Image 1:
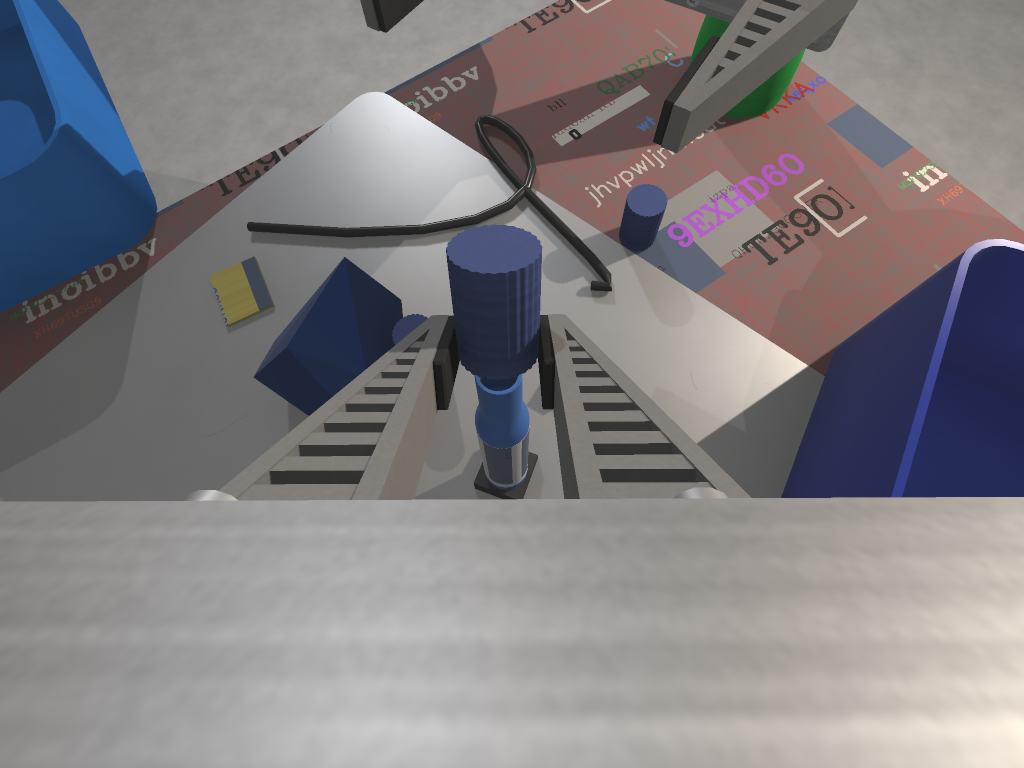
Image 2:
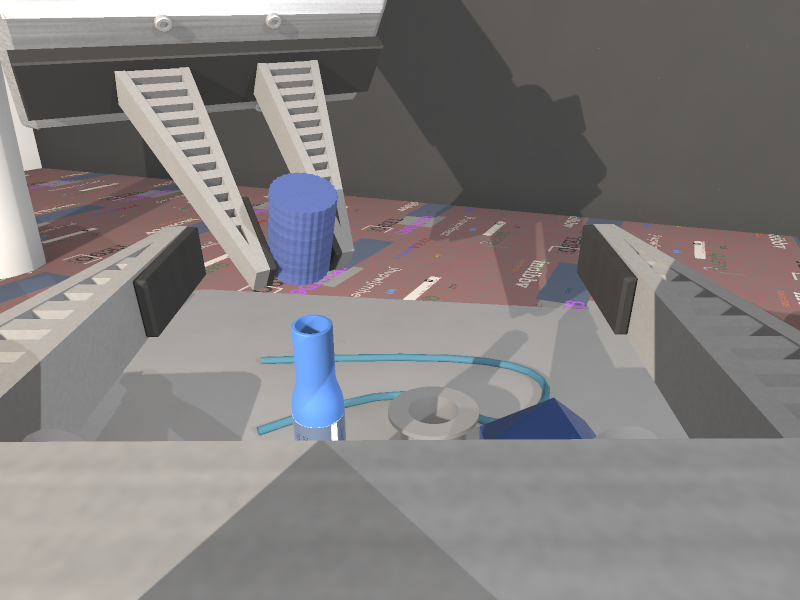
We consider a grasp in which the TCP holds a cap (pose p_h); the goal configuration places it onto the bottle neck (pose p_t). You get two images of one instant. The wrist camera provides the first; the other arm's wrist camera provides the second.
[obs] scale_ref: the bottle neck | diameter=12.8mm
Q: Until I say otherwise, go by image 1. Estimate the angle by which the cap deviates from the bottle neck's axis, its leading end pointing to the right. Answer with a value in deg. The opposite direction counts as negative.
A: -1.4
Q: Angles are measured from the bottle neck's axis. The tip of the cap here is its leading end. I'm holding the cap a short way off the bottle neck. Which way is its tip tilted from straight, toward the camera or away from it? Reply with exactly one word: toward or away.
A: toward
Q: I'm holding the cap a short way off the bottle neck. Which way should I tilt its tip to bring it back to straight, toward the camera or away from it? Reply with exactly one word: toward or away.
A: away
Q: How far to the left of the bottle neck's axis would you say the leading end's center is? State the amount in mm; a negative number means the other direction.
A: -0.4
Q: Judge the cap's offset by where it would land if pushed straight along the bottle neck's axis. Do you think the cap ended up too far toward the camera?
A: Yes
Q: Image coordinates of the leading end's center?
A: (498, 351)
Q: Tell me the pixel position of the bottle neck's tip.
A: (498, 373)
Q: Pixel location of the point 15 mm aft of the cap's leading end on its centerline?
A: (496, 296)
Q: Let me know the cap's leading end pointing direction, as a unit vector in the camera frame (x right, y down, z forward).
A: [0.01, 0.71, 0.70]
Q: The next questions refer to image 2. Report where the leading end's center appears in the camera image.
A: (298, 264)
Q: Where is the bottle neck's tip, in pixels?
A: (311, 324)
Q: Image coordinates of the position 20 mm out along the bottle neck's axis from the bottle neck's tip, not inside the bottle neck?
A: (307, 266)
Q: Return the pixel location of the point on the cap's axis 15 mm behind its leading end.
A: (301, 224)
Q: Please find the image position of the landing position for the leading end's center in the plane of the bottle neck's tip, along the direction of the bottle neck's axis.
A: (303, 318)
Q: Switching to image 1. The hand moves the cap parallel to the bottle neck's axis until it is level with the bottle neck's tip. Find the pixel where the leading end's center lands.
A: (501, 389)
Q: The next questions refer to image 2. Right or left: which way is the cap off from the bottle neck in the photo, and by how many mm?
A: Left, 2.4 mm
